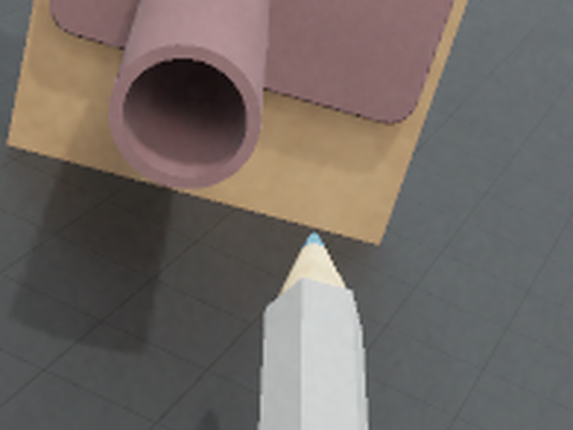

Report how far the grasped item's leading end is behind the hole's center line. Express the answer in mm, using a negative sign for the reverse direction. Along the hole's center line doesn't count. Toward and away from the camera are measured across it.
7.8
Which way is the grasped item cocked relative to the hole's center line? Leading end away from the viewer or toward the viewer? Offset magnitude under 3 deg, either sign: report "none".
none
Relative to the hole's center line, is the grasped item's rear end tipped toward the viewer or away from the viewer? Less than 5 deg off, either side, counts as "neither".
neither
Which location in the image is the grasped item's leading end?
[313, 237]
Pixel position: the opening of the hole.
[184, 119]
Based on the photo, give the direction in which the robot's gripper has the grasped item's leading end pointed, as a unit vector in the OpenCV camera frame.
[0.00, -0.57, 0.82]
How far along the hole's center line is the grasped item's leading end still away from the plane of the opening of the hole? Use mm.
7.3 mm
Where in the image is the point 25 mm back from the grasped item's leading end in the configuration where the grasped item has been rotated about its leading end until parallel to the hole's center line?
[314, 373]
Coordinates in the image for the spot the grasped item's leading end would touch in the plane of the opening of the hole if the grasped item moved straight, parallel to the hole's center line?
[313, 204]
